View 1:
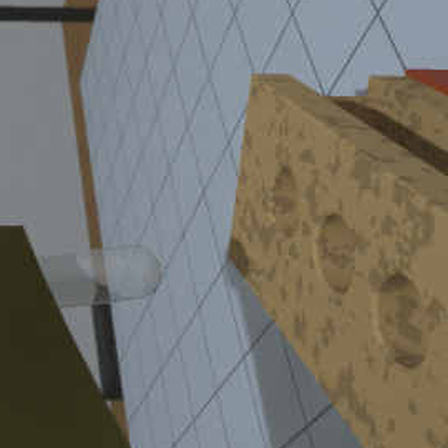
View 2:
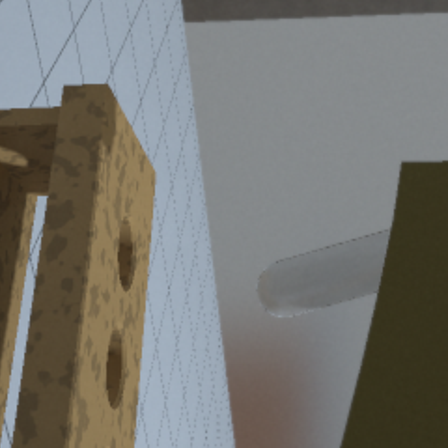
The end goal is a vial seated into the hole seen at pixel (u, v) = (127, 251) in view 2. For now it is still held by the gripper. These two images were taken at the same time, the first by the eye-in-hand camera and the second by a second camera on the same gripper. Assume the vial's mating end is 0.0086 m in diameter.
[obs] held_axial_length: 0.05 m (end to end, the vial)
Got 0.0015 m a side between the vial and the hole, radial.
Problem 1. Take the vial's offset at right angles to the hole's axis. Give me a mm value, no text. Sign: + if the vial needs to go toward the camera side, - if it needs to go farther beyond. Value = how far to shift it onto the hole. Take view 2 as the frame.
-9.8
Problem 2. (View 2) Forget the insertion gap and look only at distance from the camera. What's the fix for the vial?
Move it away from the camera.
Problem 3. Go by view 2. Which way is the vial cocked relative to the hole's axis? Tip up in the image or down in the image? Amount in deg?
Down, 12 degrees
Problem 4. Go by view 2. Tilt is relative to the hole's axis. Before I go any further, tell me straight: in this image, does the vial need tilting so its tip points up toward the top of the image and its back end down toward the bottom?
Yes
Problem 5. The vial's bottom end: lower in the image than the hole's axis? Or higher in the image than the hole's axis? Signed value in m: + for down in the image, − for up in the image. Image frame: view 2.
0.0078
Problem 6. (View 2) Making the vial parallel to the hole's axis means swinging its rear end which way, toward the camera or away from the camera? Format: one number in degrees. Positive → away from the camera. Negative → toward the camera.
12
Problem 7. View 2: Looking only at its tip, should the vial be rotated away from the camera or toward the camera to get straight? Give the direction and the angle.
Toward the camera, 12°
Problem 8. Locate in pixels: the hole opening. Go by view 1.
(283, 202)
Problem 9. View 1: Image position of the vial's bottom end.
(161, 268)
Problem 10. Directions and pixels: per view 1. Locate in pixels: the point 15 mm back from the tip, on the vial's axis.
(68, 280)
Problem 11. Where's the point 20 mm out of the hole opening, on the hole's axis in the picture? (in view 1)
(165, 200)
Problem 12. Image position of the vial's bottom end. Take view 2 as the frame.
(259, 295)
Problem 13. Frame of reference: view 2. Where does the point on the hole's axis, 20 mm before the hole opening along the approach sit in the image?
(248, 245)
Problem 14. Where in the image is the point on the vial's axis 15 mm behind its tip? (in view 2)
(350, 269)
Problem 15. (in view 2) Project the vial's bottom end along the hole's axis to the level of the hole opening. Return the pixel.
(110, 303)
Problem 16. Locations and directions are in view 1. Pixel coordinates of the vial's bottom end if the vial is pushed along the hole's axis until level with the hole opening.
(302, 271)
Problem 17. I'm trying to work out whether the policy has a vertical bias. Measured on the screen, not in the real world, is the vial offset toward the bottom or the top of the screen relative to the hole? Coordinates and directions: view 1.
Bottom
